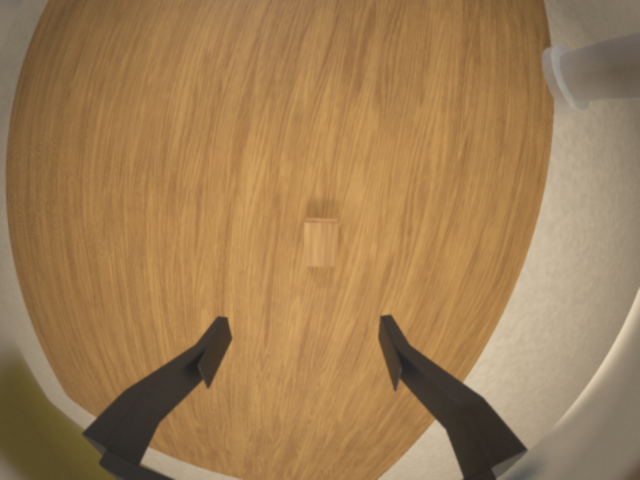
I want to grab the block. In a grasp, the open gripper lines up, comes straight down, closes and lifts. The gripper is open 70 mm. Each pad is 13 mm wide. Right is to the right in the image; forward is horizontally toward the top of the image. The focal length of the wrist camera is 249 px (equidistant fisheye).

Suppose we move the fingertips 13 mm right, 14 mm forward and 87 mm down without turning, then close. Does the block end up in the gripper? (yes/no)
no

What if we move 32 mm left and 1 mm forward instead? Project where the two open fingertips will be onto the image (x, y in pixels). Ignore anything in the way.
[174, 319] and [309, 326]

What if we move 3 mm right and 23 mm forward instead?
[228, 285] and [391, 282]
